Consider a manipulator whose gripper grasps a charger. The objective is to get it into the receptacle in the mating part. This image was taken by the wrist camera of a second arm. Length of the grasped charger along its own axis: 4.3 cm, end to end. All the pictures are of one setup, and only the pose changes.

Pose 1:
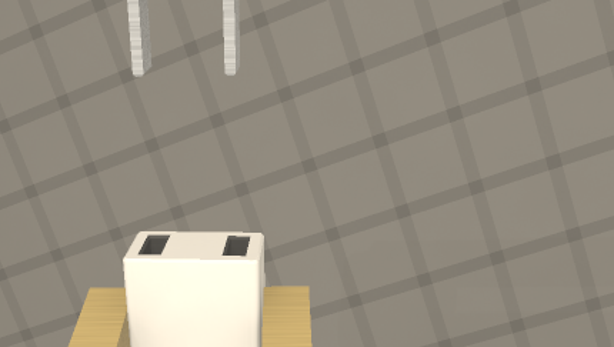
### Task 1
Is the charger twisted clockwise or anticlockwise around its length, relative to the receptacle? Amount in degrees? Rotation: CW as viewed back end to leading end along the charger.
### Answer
0 deg
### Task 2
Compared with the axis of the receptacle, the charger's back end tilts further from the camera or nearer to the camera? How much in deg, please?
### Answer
0 deg
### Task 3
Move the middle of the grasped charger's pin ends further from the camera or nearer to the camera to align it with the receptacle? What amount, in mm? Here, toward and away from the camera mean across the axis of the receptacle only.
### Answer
0 mm
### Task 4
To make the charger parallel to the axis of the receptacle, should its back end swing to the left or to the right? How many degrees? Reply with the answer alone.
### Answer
0 deg
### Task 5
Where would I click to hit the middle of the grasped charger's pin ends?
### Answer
(187, 72)
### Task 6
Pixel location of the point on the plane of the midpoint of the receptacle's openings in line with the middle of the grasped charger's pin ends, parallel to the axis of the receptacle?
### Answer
(195, 245)

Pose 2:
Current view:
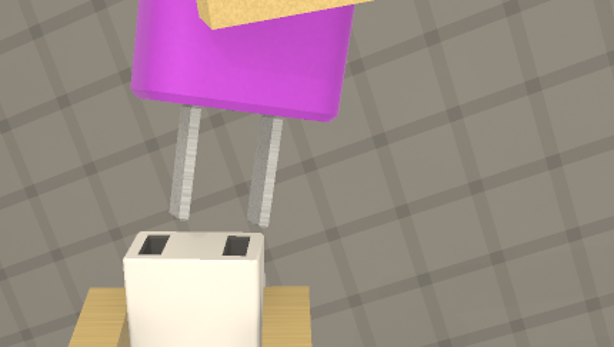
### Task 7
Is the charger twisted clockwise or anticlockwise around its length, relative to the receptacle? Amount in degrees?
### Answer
22 deg anticlockwise
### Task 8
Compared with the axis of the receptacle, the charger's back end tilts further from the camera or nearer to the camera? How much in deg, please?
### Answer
12 deg further
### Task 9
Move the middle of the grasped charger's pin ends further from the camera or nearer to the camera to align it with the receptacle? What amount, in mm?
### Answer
3 mm nearer
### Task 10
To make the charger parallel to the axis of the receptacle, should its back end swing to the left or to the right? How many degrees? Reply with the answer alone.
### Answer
9 deg left
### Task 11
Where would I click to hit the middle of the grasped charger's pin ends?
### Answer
(218, 221)
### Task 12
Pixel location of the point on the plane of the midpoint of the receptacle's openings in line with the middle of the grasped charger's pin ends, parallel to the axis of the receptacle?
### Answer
(218, 237)

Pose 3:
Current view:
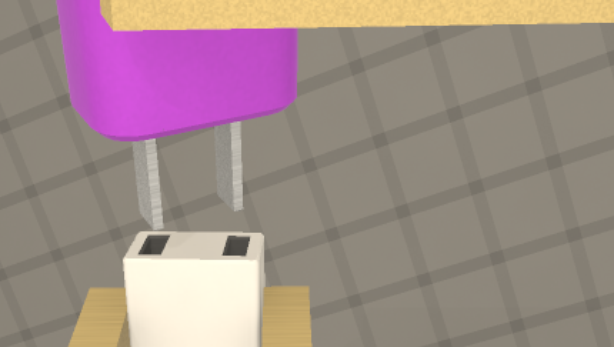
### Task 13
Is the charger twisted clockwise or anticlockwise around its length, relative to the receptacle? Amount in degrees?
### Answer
29 deg anticlockwise
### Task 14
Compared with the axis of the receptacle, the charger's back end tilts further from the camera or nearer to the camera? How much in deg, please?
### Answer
8 deg nearer
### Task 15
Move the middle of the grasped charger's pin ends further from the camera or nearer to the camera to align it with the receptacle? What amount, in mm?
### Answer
0 mm
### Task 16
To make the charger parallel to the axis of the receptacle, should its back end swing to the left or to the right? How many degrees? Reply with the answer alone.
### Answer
1 deg right
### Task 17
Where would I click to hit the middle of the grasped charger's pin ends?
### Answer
(191, 213)
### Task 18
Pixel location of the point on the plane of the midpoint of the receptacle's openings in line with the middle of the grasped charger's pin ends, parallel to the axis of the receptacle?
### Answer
(192, 245)

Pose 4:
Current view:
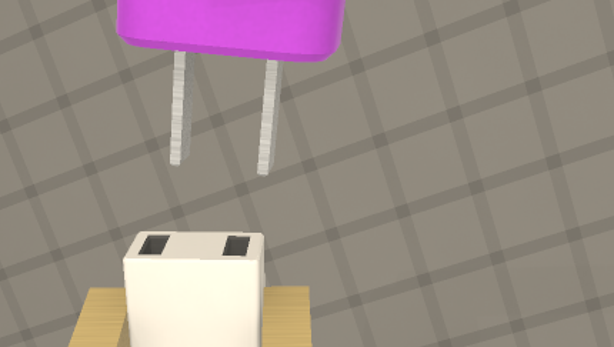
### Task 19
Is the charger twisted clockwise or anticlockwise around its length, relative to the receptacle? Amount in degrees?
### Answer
4 deg clockwise
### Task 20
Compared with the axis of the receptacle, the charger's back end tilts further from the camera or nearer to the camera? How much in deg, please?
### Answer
1 deg further
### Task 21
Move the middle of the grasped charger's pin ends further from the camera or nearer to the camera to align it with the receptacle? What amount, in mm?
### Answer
1 mm further
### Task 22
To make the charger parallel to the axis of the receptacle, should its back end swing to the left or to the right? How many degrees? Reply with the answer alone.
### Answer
6 deg left
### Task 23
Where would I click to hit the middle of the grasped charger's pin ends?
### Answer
(222, 166)
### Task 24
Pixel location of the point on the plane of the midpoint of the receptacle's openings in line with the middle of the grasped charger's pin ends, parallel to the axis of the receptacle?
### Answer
(224, 245)

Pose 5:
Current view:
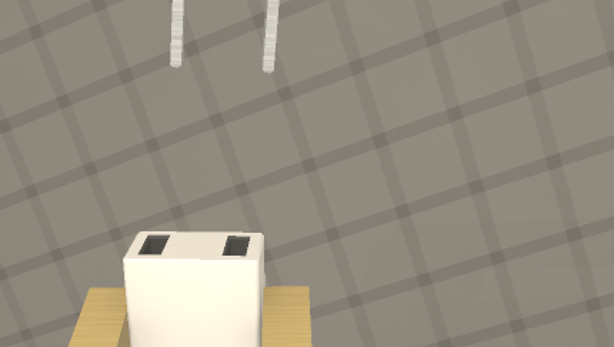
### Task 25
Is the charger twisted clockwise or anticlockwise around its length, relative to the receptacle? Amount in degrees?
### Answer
6 deg anticlockwise
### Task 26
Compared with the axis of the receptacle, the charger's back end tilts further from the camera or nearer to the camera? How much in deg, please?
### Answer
5 deg further
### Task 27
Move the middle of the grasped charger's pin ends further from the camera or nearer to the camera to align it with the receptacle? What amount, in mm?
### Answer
1 mm nearer
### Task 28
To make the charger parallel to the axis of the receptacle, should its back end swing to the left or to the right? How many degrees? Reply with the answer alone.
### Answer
5 deg left
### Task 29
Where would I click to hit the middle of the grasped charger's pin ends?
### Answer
(221, 68)
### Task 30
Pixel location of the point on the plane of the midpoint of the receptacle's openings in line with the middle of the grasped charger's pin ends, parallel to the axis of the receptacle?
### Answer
(226, 241)
